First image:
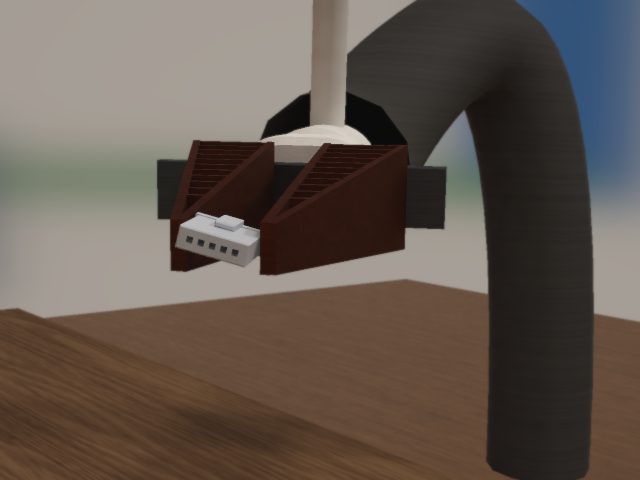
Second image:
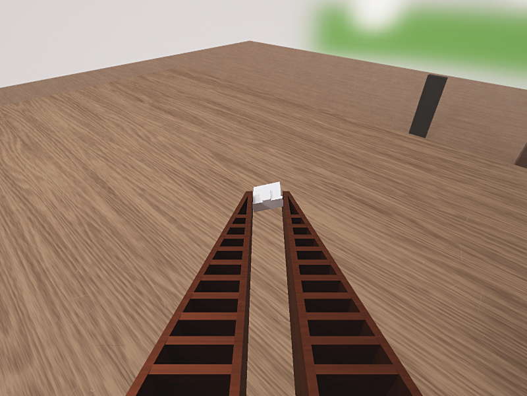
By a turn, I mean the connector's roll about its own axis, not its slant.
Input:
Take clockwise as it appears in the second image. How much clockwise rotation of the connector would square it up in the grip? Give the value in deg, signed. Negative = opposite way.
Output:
+14
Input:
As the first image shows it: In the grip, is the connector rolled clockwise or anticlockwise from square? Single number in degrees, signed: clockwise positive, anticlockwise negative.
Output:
+14
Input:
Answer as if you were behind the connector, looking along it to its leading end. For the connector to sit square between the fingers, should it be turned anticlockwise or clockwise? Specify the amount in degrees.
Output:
14° clockwise
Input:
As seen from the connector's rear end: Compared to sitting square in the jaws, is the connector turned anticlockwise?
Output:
Yes
